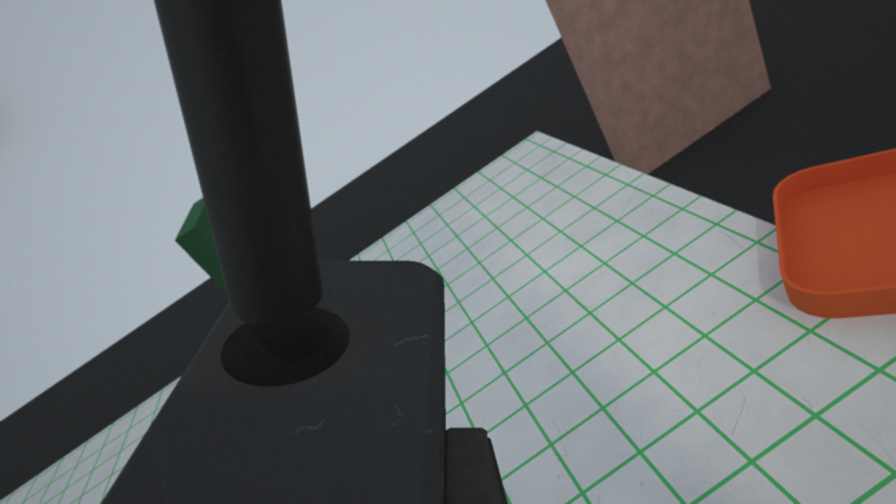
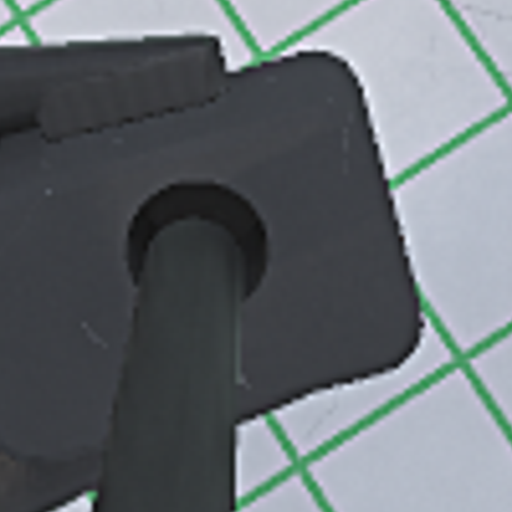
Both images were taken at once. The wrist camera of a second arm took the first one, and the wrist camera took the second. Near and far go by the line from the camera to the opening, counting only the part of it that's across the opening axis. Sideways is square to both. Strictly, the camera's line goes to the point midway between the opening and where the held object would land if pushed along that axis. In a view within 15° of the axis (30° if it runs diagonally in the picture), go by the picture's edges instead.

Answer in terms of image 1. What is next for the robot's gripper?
It's lined up and straight, so push it straight in.
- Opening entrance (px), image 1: [286, 342]
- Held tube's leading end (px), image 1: [277, 297]
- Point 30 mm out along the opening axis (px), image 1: [235, 79]
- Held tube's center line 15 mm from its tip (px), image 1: [252, 170]
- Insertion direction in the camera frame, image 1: [0.00, 0.87, 0.50]
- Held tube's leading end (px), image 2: [194, 266]
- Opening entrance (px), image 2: [197, 250]
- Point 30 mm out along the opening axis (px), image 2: [187, 333]
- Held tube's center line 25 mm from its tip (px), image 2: [184, 339]
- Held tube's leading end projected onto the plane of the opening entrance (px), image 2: [195, 250]
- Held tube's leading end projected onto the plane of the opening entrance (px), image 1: [286, 343]
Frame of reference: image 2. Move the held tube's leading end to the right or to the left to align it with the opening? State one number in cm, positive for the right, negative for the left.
0.01
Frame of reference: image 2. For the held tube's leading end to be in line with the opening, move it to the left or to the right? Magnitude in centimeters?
Right, 0.01 cm
